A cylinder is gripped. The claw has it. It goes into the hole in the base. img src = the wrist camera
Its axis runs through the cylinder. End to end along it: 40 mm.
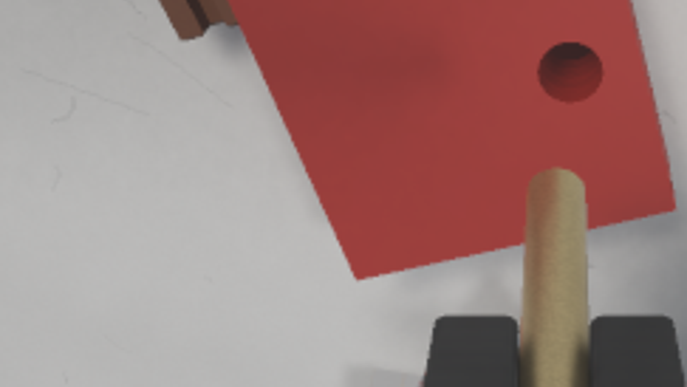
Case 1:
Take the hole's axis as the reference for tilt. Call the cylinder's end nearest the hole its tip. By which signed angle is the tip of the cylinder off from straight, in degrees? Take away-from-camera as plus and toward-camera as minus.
-4.7°

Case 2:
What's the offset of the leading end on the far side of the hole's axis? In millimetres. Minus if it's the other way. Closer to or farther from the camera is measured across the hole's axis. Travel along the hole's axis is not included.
0.4

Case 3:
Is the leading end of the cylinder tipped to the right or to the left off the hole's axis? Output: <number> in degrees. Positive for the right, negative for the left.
-0.3

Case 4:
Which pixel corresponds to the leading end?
(556, 193)

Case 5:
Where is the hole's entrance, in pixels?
(570, 72)

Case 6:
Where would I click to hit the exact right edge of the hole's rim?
(603, 73)

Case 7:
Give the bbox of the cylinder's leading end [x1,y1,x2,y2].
[526, 168, 585, 216]

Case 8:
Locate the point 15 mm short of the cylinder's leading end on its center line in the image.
(555, 282)

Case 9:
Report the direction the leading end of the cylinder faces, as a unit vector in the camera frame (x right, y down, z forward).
[0.01, -0.64, 0.77]

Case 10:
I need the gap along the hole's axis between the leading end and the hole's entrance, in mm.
30.5 mm

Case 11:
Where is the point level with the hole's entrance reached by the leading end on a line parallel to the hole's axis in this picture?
(558, 75)

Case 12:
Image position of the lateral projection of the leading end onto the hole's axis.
(570, 189)

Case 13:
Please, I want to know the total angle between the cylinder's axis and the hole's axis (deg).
4.7°
